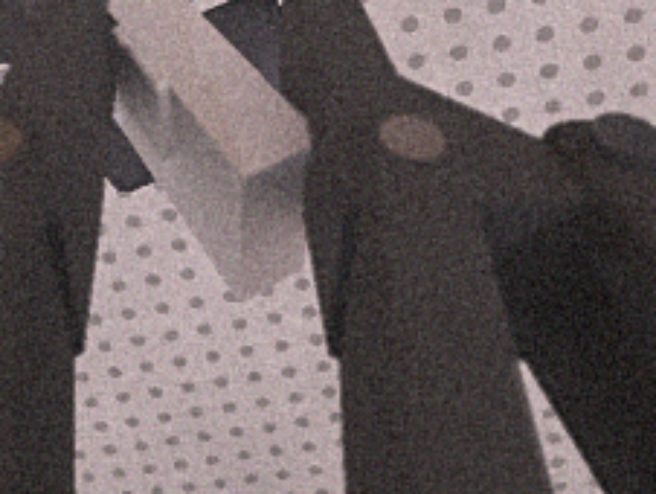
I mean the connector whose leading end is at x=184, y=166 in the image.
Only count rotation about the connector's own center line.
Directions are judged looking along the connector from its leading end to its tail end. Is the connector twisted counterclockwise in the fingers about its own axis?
no
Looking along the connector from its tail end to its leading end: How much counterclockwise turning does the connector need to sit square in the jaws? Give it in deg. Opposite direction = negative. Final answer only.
-30
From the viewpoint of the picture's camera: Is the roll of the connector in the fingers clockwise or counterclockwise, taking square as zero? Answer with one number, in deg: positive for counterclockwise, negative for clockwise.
30
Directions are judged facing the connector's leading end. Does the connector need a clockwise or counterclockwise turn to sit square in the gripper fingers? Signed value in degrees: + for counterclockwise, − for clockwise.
30
